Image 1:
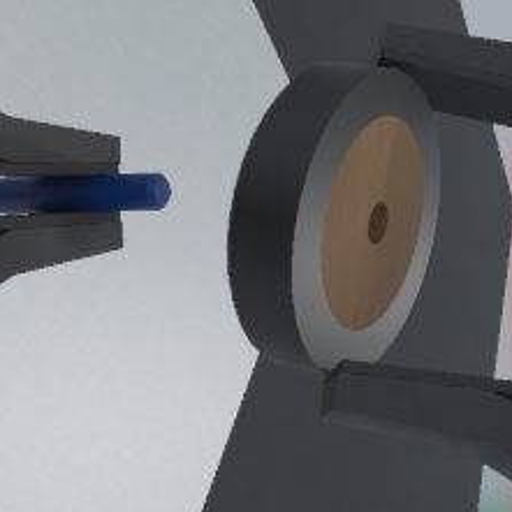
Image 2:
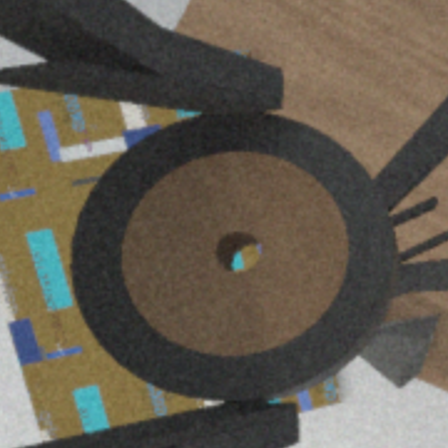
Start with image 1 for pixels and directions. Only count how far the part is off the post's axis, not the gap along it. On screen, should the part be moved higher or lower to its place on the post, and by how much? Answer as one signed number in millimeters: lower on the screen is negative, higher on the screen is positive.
+3.8 mm
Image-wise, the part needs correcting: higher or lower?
Higher
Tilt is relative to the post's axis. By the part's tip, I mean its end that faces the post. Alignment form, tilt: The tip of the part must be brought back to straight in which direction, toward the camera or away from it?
The tip must be brought back 6° toward the camera.
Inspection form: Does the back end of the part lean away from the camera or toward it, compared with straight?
The back end leans 6° toward the camera.
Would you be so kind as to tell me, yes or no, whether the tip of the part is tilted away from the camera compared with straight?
Yes
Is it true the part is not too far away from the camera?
Yes
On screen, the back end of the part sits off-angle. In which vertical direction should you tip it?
Up
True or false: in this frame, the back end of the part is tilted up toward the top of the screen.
False
